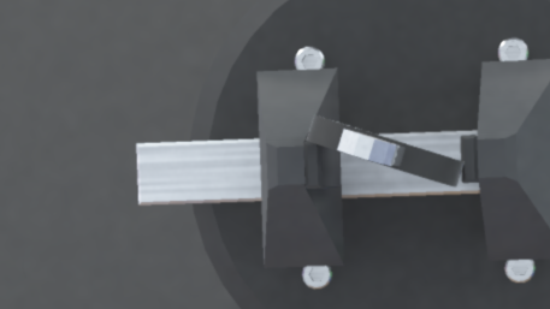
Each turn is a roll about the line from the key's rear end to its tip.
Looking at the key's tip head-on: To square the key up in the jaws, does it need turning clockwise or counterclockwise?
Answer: counterclockwise
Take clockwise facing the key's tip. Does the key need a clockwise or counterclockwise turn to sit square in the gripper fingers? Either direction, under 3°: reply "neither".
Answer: counterclockwise
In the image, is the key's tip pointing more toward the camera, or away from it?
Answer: toward
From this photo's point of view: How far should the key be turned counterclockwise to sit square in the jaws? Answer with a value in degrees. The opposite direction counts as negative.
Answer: 20
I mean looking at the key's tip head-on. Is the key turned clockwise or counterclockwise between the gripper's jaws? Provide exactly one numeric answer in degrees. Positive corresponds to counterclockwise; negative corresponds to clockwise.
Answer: -20
